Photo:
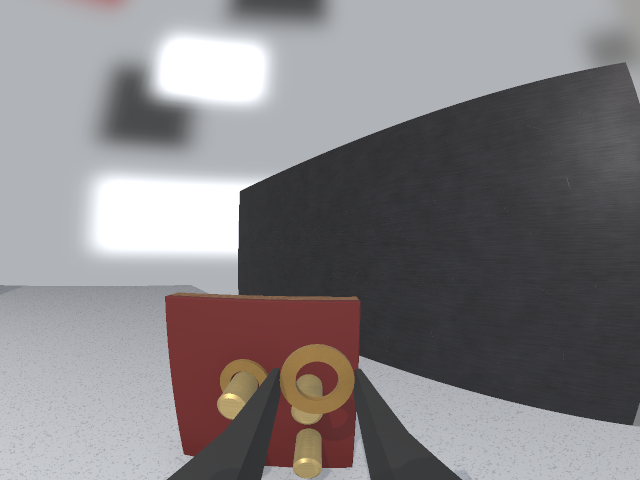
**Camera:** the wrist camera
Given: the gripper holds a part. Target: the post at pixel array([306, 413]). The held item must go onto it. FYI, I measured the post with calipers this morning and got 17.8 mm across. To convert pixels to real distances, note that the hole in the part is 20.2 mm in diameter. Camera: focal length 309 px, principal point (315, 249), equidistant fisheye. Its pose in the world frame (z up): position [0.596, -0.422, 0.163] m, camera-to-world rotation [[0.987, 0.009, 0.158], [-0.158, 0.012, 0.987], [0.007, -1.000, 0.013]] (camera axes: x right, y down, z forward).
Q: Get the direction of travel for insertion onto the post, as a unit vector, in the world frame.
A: [0.17, 0.99, 0.00]
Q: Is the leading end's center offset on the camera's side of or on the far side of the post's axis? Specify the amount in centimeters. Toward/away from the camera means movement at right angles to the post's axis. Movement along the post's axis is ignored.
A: camera's side, 2.92 cm
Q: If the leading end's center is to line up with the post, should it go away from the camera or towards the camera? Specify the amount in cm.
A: away, 2.92 cm
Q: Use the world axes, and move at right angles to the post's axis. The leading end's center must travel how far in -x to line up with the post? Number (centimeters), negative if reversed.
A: 0.53
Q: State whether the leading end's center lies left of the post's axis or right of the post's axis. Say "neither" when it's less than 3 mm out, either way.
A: right
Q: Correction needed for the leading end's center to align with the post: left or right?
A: left
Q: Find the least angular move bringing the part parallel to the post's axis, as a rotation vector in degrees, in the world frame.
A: [2, 0, 0]
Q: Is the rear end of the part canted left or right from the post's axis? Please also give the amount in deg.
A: right, 0.3°
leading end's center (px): (317, 378)
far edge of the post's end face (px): (306, 423)
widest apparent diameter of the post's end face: 25 px
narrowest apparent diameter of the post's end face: 21 px
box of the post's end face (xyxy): [294, 402, 319, 423]
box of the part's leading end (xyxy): [281, 344, 353, 409]
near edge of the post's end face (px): (307, 402)
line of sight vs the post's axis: 29.7°
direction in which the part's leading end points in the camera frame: [0.00, 0.05, 1.00]
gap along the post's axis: 1.62 cm
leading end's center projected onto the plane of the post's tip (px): (317, 366)
